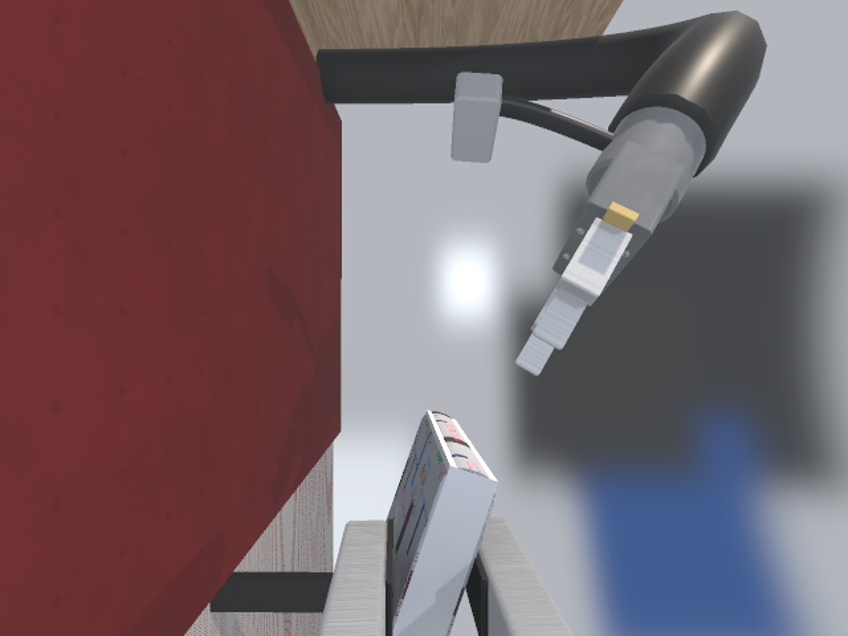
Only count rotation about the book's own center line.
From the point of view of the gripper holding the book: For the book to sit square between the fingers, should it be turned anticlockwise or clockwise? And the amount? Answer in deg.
Anticlockwise, 19°
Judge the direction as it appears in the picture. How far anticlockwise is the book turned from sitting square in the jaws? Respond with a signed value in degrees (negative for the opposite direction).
-19
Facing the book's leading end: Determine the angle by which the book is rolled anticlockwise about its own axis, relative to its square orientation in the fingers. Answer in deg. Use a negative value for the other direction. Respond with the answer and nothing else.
19
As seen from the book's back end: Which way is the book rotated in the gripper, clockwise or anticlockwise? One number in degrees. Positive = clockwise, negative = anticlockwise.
19
